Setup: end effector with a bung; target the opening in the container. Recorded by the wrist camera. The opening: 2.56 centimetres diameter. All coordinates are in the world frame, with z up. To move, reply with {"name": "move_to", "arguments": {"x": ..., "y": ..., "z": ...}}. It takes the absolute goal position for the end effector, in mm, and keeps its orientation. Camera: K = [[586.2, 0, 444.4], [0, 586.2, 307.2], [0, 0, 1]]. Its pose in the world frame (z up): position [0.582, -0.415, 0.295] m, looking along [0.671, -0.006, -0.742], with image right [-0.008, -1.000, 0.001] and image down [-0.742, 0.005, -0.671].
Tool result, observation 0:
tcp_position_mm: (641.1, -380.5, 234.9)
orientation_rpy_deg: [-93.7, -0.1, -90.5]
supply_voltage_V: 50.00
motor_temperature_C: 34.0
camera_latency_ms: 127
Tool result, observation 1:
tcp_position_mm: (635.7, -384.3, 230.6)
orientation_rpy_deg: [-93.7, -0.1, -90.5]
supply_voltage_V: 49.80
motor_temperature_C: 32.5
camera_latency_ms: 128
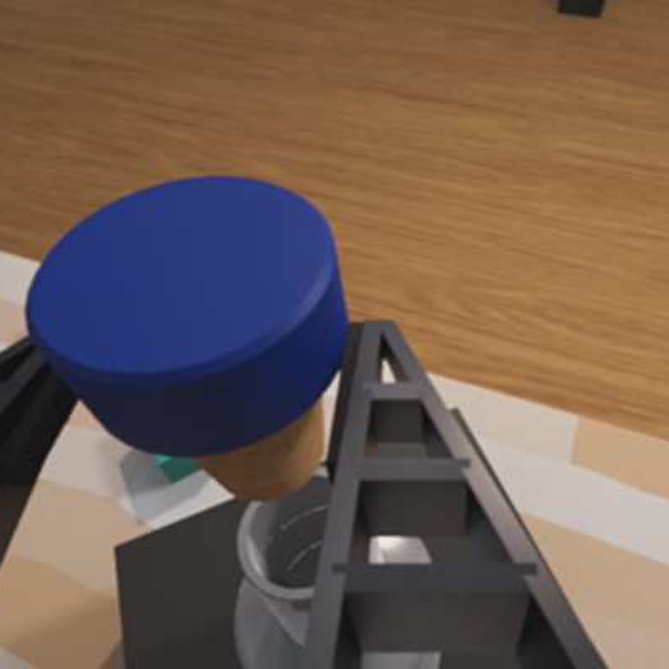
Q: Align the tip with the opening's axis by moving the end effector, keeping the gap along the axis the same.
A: {"name": "move_to", "arguments": {"x": 635.8, "y": -384.3, "z": 230.6}}
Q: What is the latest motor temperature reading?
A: 32.5 C
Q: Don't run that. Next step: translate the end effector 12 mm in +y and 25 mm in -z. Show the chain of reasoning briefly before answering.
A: Now at (635.7, -384.3, 230.6)
Move by (0.0, 12.0, -25.0)
x: 635.7 + 0.0 = 635.7
y: -384.3 + 12.0 = -372.3
z: 230.6 - 25.0 = 205.6
=> {"name": "move_to", "arguments": {"x": 635.7, "y": -372.3, "z": 205.6}}
